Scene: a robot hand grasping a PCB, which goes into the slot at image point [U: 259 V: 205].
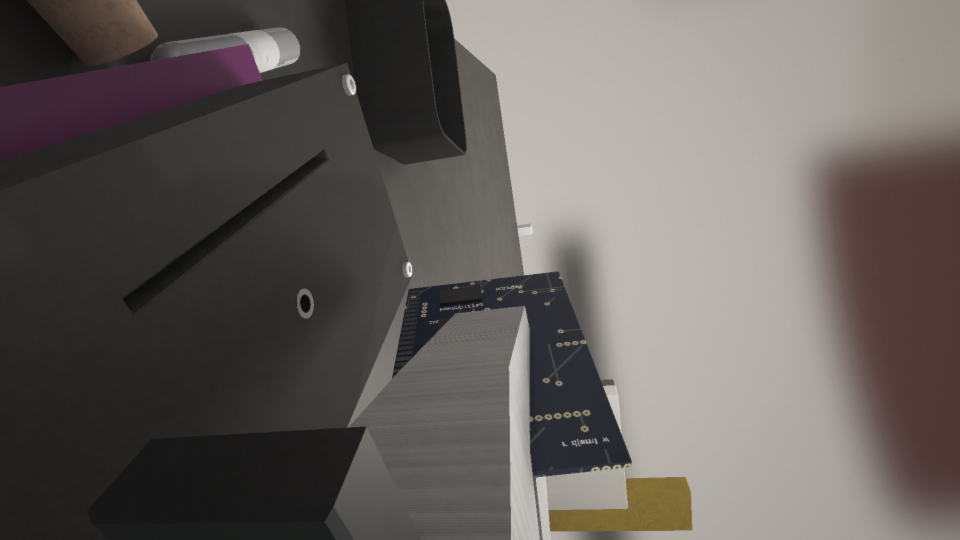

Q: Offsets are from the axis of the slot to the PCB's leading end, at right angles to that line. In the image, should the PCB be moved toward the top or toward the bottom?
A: Top
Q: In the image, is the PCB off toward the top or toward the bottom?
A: Bottom
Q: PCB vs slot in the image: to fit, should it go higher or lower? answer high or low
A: high
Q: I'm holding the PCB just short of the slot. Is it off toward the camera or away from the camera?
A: It's off away from the camera.
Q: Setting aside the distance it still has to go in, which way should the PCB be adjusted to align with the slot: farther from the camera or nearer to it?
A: Nearer
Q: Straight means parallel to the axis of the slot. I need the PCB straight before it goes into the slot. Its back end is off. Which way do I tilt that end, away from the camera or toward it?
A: Toward the camera.
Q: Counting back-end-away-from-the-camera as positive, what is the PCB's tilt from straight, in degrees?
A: 9 degrees
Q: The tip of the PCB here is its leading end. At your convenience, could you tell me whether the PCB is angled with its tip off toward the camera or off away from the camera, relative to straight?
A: Toward
